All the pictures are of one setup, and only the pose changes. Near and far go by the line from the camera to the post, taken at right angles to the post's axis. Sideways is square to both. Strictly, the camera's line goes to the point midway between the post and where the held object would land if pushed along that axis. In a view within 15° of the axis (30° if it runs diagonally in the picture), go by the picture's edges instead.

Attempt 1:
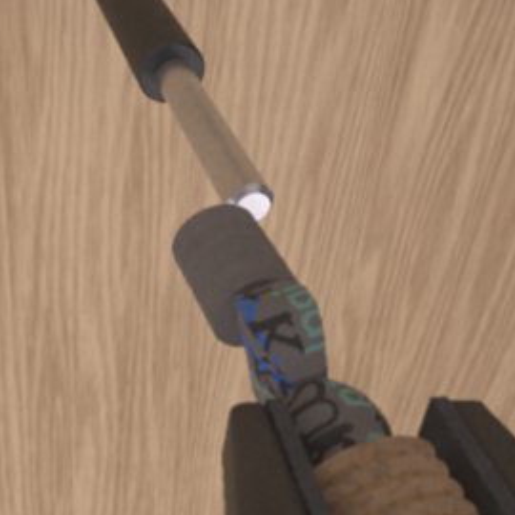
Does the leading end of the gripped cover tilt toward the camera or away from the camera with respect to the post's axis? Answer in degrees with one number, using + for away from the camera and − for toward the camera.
-6.5

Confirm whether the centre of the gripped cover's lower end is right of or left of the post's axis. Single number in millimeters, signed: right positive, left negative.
-7.1

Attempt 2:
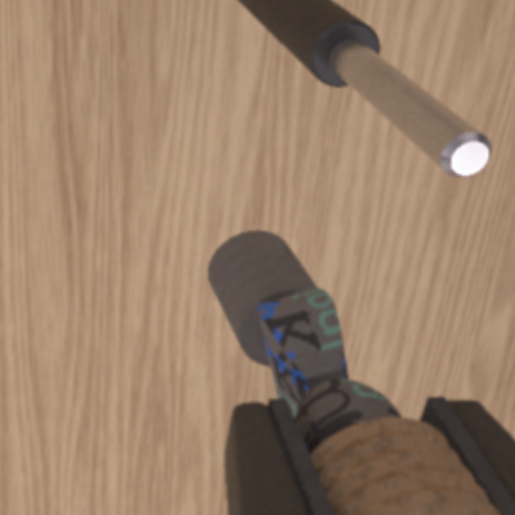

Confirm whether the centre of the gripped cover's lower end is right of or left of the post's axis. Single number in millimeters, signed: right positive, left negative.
-33.7

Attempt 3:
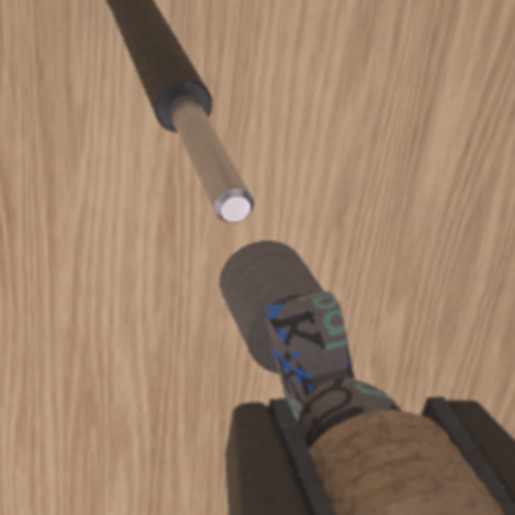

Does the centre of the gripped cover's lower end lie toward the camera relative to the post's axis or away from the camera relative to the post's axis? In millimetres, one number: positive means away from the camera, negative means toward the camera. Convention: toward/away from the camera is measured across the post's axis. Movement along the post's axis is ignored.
-4.8

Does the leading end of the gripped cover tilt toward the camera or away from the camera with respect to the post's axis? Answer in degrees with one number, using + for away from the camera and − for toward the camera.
+4.2

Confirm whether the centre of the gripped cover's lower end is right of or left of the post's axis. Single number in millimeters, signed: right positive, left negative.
-1.2

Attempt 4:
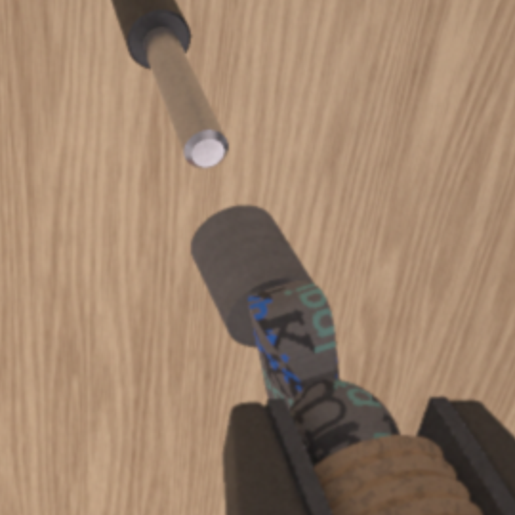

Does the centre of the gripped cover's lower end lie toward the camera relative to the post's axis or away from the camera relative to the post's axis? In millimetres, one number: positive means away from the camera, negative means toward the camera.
+3.6

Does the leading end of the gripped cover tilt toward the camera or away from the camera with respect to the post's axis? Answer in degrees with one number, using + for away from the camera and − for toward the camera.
-6.6

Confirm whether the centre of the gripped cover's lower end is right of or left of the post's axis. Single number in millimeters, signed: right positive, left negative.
-1.5

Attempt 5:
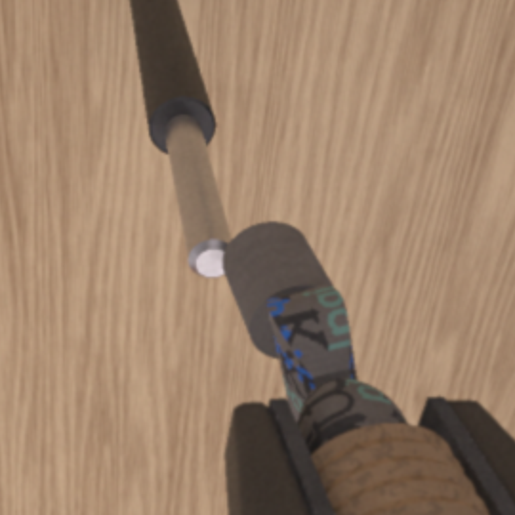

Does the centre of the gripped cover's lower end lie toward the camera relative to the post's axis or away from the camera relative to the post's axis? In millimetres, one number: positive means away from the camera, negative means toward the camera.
-0.4

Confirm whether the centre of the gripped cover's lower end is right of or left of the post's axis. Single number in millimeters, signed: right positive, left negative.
+7.6
